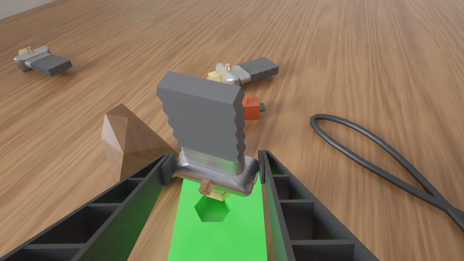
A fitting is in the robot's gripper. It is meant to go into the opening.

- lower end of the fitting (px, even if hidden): [219, 183]
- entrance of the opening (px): [213, 206]
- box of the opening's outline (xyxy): [194, 192, 231, 222]
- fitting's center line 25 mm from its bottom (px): [214, 158]
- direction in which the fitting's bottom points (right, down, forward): [0.04, 0.59, 0.81]
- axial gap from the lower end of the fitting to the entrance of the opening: 16 mm
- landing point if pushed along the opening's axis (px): [222, 202]

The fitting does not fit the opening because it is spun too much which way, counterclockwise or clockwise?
clockwise

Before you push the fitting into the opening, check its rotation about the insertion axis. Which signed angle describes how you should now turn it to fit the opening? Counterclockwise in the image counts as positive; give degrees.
+19°

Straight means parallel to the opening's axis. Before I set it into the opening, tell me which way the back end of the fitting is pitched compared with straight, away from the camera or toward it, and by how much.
Toward the camera by 13°

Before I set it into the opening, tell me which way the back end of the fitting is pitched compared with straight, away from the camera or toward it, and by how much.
Toward the camera by 13°

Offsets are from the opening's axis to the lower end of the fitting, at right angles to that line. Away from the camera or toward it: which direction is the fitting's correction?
Toward the camera.

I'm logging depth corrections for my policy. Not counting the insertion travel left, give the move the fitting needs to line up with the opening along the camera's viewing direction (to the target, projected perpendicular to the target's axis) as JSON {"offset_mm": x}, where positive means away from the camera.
{"offset_mm": -2}

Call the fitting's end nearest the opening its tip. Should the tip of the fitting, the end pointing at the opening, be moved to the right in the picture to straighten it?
No

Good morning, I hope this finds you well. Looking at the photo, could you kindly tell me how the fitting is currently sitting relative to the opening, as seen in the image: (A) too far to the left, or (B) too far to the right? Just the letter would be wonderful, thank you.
B

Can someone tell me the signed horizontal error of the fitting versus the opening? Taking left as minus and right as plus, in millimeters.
+5 mm
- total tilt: 13 degrees
